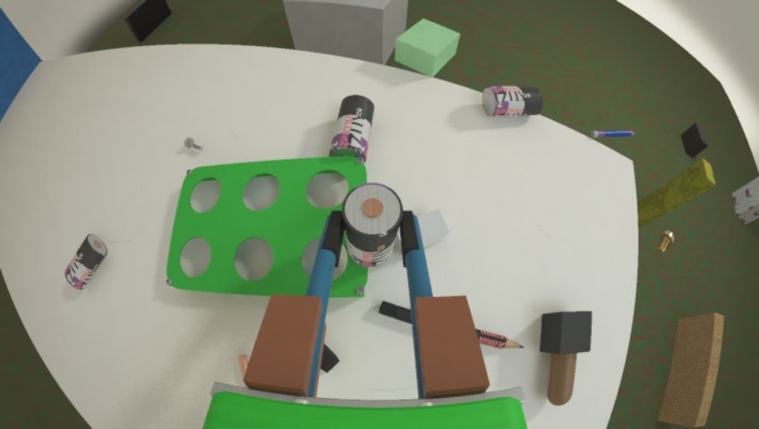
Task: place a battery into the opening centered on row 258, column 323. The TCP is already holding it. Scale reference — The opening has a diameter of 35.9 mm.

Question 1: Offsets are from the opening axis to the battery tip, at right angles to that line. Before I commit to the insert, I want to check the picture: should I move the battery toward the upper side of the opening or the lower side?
Move it toward the lower side in the picture.
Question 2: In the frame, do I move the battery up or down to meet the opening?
down
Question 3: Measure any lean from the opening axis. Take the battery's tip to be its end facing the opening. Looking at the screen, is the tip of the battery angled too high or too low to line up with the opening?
Too low
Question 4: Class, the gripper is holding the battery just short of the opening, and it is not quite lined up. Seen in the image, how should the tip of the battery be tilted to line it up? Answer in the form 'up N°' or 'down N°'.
up 4°
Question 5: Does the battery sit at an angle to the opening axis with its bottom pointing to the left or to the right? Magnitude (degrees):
3° left
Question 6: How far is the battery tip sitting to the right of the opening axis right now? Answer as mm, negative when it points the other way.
35
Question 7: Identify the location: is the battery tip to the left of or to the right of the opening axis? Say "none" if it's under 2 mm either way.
right
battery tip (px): [369, 245]
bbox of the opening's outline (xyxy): [300, 236, 347, 282]
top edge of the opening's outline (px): [325, 236]
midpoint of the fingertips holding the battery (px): [371, 220]
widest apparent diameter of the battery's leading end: 45 px
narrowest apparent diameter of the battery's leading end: 42 px
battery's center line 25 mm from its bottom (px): [370, 232]
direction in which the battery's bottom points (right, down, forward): [-0.05, 0.42, 0.90]
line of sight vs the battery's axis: 19°
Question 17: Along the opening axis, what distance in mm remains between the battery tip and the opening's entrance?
Hard to tell from this far: roughly 0 to 22 mm. A closer look would settle it.
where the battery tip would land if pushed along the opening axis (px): [370, 247]
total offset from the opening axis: 36 mm
